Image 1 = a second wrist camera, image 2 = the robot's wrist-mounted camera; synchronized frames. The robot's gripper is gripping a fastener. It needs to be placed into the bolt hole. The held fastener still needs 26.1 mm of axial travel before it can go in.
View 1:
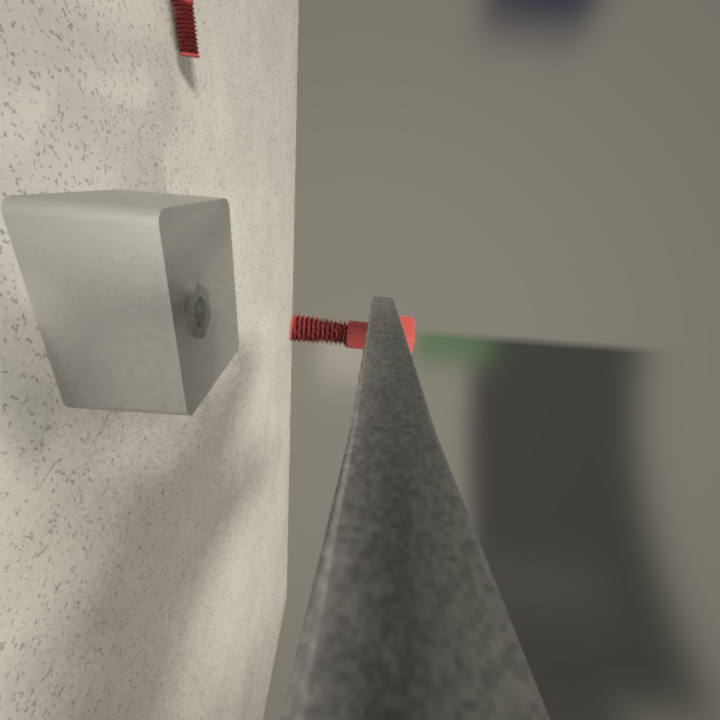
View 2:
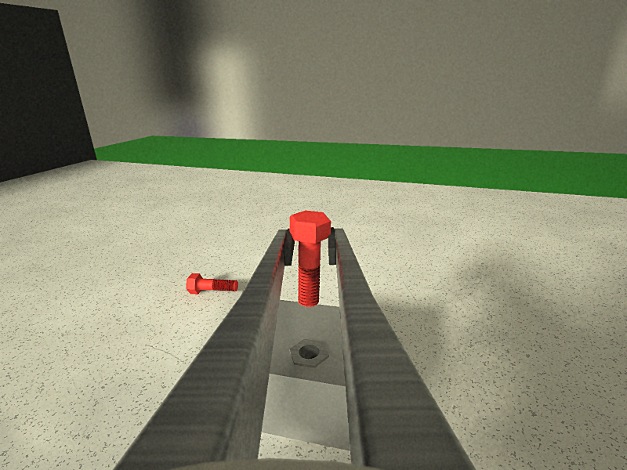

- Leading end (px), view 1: [291, 327]
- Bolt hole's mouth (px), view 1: [200, 312]
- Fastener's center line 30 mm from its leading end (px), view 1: [397, 339]
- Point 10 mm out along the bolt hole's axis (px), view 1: [236, 314]
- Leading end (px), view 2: [308, 301]
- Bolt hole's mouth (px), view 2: [309, 351]
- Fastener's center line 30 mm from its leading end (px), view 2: [309, 226]
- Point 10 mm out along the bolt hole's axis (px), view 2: [308, 331]
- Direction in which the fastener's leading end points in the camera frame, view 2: [-0.02, 0.92, 0.40]
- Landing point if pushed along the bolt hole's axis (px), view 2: [311, 356]
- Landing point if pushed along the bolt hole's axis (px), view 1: [197, 320]
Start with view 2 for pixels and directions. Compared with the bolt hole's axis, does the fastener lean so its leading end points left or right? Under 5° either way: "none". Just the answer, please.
none
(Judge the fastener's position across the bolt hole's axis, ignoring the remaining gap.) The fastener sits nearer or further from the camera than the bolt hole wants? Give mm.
Nearer, 3.0 mm.
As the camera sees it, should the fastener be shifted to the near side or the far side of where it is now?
the far side
